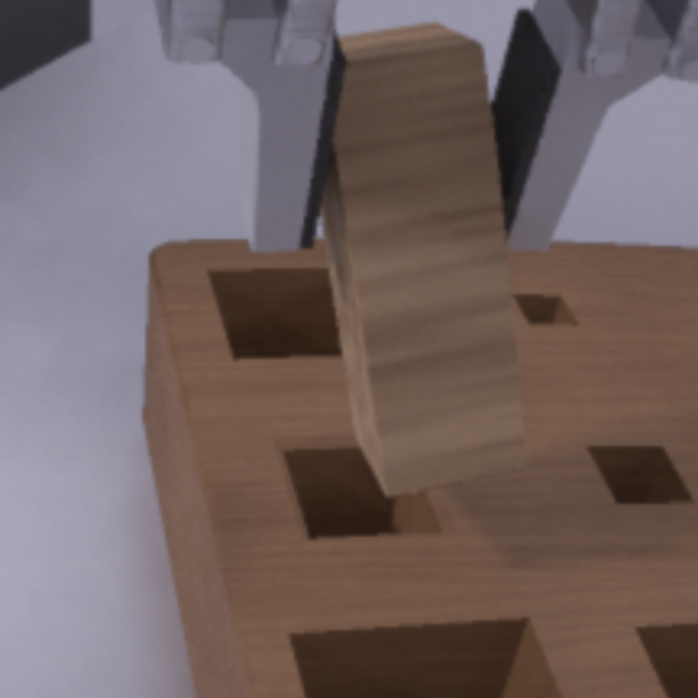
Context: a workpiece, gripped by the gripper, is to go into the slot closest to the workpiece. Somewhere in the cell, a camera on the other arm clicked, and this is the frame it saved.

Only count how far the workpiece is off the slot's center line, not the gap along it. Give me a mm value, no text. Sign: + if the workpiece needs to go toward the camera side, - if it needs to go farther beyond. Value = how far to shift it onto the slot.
-12
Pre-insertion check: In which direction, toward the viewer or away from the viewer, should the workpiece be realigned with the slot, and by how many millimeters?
Away from the viewer, 12 mm
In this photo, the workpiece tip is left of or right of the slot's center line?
Right
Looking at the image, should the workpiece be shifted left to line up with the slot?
Yes
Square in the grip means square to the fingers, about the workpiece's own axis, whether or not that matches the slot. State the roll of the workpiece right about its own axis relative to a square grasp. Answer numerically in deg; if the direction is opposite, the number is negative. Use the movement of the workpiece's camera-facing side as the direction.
-2
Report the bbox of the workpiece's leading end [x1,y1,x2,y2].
[359, 414, 522, 497]
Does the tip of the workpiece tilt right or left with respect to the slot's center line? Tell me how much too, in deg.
17° right
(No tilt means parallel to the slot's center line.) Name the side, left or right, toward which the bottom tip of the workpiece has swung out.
right
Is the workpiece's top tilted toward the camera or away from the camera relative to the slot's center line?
Away
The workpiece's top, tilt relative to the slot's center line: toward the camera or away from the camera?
Away
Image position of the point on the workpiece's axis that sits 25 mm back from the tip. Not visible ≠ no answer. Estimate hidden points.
(423, 329)
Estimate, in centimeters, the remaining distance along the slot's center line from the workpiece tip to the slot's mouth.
2.1 cm
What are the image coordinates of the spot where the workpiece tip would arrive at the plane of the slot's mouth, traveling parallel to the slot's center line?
(419, 534)
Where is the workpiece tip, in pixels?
(438, 453)
